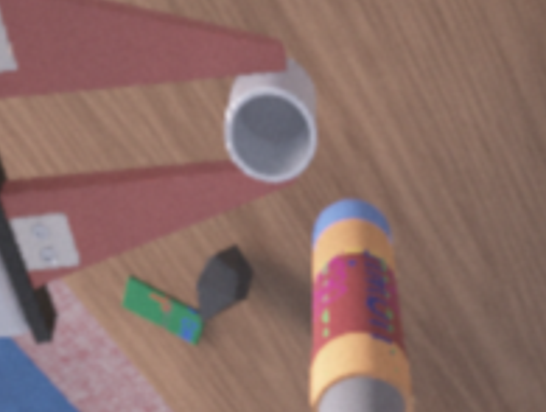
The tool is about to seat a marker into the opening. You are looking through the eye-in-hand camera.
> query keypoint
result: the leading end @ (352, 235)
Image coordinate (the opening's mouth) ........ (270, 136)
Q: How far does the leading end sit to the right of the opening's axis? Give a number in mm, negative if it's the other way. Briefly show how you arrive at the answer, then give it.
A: Leading end at (352, 235), opening at (270, 136)
Gap along the axis ≈ 54.9 mm
Pushed straight in, it lands at (346, 143)
Its miss has a component of 75.7 px right
Scale that way ≈ 3.49 px/mm
Offset = 75.7 / 3.49 = 21.7 mm
So: 21.7

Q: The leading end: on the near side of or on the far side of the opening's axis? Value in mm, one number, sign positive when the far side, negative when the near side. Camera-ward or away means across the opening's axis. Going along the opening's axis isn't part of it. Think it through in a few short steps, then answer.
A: Leading end at (352, 235), opening at (270, 136)
Gap along the axis ≈ 54.9 mm
Pushed straight in, it lands at (346, 143)
Its miss has a component of 2.1 px to the far side
Scale that way ≈ 3.58 px/mm
Offset = 2.1 / 3.58 = 0.6 mm
So: 0.6

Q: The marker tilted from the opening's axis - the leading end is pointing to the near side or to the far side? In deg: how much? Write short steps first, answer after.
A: Leading end at (352, 235)
50 mm back along its center line: (359, 358)
If it were straight, that would be at (359, 359)
The difference has a component of 1.5 px to the near side
At about 4.24 px/mm, that's 1.5 / 4.24 = 0.4 mm
Its back end leans asin(0.4 / 50) = 0° that way
So: 0 deg

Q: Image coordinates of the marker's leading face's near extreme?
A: (354, 202)

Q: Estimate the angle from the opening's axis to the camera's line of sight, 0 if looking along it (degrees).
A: 21 deg
